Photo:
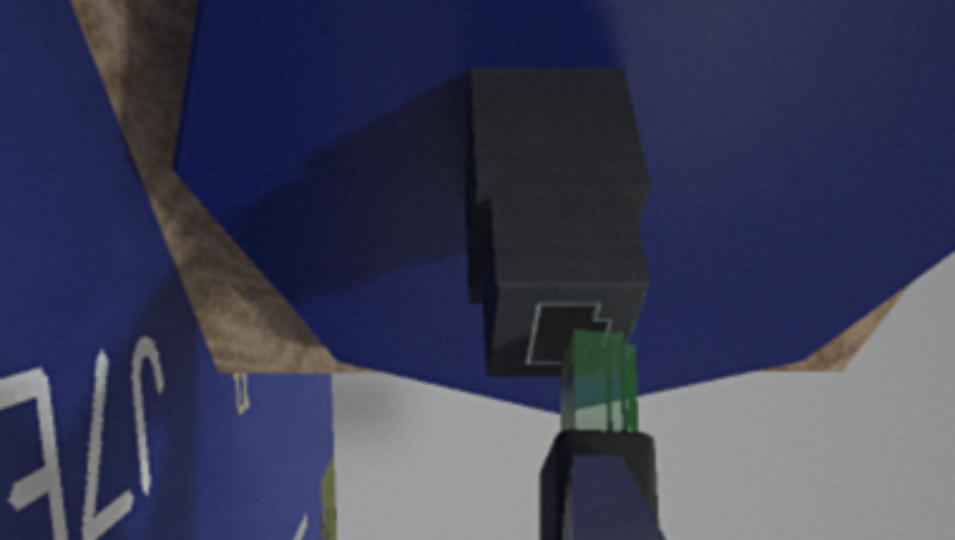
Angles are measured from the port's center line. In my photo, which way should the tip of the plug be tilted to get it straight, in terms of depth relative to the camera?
Away from the camera

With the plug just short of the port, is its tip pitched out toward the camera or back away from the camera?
Out toward the camera

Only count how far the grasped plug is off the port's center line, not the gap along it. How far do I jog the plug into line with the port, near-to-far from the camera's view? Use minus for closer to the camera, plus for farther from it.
-2.6 mm

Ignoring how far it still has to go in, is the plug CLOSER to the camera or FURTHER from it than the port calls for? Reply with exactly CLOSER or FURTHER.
FURTHER

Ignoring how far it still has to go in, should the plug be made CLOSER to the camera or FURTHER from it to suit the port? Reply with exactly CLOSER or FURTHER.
CLOSER

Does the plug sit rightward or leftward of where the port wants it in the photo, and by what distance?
Rightward, 3.6 mm

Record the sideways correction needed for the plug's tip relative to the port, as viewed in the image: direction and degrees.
Left, 6°

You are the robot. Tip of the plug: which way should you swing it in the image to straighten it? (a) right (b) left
b
